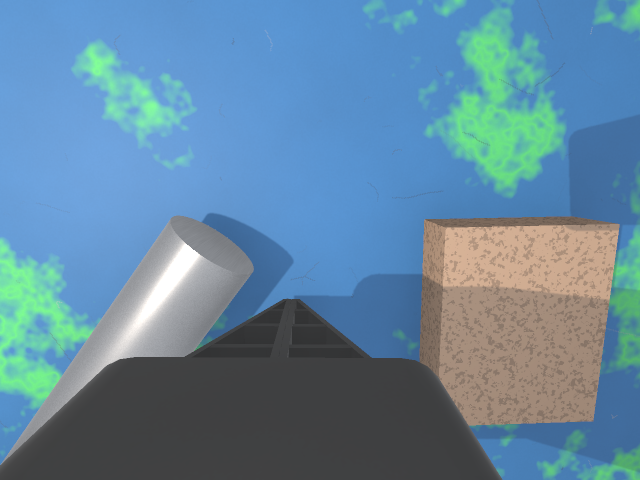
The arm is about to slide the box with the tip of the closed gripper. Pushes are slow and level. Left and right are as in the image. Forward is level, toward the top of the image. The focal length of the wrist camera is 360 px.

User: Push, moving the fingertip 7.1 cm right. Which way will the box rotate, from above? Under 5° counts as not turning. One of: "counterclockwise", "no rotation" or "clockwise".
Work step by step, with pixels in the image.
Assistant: The push goes from (291, 317) to (451, 314).
In the image, it goes mostly right.
The center of mass is at (506, 317). Projected to the push's height, it's at (499, 312).
The push's line passes through the center of mass.
Pushing right, through the center of mass, slides it with almost no turn.
Answer: no rotation
